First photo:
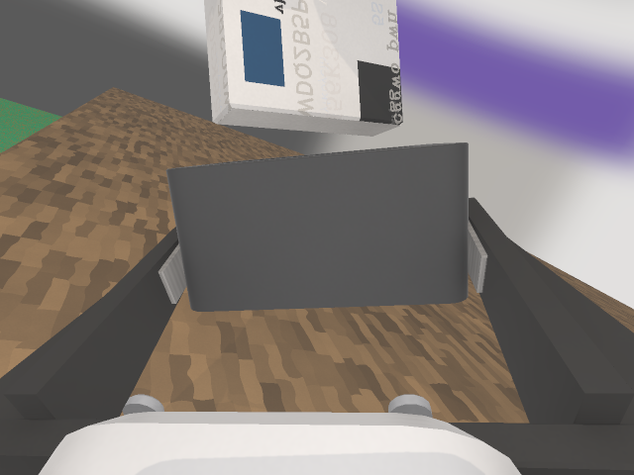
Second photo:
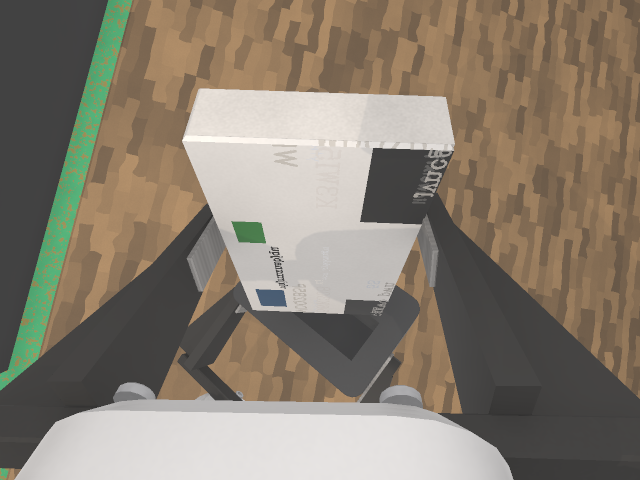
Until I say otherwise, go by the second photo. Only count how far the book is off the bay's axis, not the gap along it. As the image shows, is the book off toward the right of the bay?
Yes
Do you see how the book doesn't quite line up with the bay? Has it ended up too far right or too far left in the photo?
It's ended up too far right.
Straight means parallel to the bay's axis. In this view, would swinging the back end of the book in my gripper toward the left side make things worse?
No
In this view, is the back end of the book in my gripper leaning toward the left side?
No
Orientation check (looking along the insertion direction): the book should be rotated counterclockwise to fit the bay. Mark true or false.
False
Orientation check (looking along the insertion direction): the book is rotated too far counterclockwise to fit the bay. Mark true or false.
True
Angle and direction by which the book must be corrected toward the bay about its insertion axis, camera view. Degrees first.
37° clockwise
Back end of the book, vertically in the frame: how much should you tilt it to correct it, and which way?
9°, down
